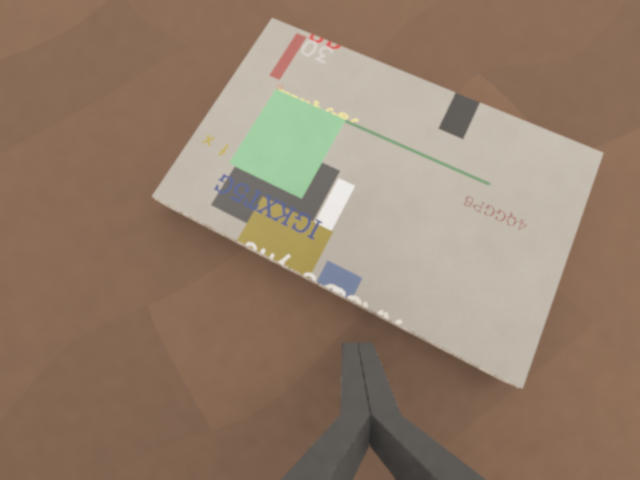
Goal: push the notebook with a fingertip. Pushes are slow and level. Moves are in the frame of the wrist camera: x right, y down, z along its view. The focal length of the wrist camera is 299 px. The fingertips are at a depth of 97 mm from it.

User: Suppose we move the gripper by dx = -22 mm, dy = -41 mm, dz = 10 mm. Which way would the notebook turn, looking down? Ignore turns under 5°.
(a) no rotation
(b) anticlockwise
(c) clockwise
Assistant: c
